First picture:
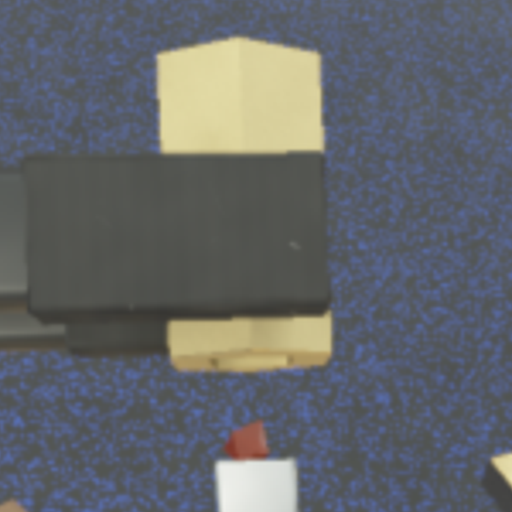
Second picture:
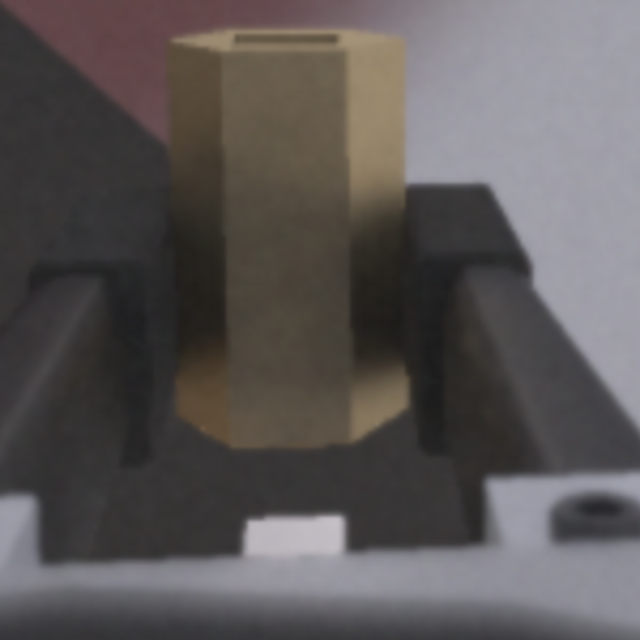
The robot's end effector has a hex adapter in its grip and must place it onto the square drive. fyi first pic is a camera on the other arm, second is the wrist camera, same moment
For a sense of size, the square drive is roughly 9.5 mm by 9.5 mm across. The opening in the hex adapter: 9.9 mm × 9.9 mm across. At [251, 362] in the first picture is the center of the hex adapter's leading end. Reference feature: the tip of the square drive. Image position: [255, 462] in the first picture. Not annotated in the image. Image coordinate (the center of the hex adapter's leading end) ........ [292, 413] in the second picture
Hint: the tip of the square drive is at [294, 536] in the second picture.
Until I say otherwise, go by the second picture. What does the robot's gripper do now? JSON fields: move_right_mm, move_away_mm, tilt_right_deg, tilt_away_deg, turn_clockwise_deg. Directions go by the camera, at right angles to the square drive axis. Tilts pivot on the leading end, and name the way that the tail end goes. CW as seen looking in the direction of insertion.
{"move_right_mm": 0.0, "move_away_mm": 0.0, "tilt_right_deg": 0, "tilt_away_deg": 0, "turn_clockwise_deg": 0}
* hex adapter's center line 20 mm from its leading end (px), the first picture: [244, 200]
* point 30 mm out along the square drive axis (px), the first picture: [245, 220]
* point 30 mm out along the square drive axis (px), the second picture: [289, 236]
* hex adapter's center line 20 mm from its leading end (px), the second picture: [289, 210]
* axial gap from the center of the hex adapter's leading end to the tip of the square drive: 12 mm
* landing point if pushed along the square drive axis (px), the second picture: [295, 536]
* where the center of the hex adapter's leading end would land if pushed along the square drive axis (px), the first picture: [255, 462]
